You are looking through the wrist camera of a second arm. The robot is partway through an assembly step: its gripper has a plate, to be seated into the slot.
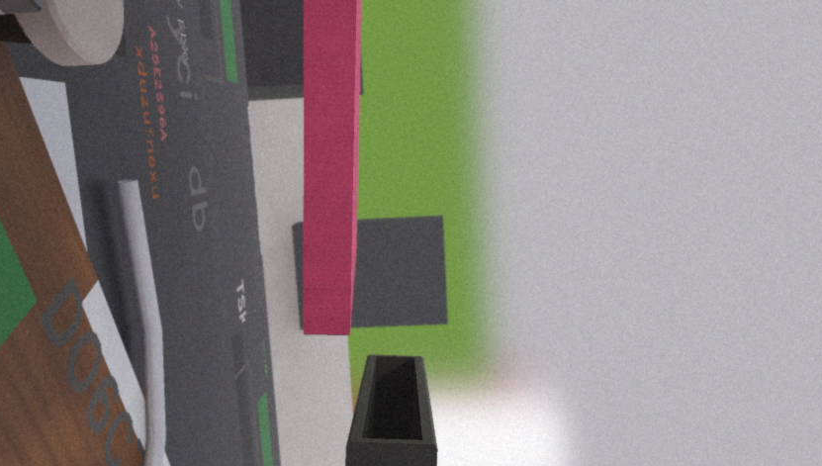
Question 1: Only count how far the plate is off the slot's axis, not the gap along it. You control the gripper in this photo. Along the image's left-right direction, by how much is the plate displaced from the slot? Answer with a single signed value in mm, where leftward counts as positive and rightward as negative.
+8.6 mm

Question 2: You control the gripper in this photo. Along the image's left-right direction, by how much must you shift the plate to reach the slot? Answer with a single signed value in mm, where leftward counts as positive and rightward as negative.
-8.6 mm

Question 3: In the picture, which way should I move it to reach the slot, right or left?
right

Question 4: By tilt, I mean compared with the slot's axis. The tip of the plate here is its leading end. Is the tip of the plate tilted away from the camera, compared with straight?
Yes
